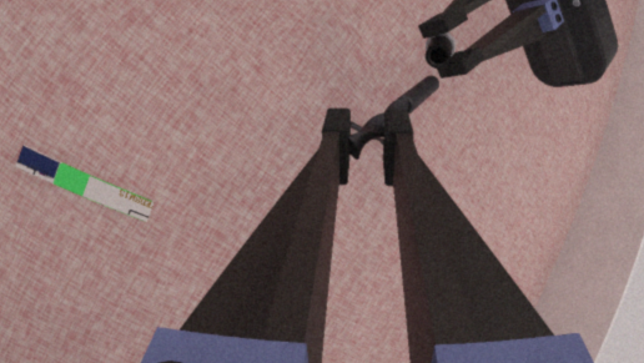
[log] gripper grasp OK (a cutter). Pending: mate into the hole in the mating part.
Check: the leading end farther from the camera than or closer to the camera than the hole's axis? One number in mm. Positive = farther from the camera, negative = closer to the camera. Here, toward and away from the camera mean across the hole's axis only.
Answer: 7.6
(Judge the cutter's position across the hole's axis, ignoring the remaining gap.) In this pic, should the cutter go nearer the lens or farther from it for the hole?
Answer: Nearer
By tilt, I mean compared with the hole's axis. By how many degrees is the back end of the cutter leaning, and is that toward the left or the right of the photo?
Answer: 14°, toward the left.
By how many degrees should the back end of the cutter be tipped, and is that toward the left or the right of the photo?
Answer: 14°, toward the right.
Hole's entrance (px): (438, 56)
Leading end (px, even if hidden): (431, 83)
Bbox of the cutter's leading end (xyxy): [425, 76, 438, 89]
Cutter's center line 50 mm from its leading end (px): (381, 124)
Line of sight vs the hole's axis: 14 degrees
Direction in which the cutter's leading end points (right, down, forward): [0.42, -0.36, 0.84]
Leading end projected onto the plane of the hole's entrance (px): (434, 72)
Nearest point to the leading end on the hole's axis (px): (435, 65)
